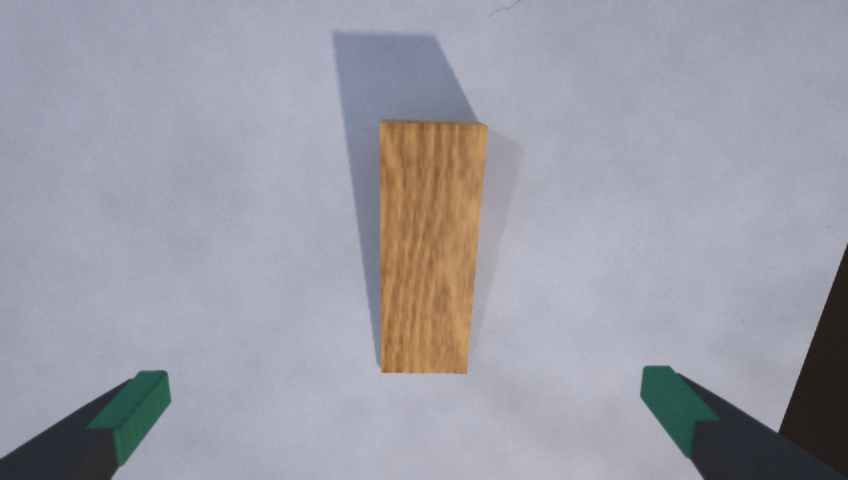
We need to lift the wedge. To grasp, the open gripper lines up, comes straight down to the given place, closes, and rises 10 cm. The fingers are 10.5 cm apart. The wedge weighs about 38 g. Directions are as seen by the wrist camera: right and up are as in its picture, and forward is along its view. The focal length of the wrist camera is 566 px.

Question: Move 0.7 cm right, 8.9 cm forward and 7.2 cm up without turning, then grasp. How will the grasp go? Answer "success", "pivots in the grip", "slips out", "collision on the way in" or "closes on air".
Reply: success

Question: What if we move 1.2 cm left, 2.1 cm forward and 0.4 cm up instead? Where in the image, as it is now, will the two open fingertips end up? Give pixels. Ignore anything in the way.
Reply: (161, 349) and (565, 345)

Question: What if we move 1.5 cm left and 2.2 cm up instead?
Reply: (101, 287) and (572, 284)

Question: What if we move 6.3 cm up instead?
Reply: (170, 100) and (640, 102)

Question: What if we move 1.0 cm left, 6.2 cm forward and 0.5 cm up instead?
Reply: (223, 323) and (539, 321)

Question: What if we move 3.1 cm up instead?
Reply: (170, 246) and (640, 244)

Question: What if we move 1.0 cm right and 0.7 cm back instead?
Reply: (204, 395) and (702, 389)

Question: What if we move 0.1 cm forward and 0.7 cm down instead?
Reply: (172, 416) and (638, 411)
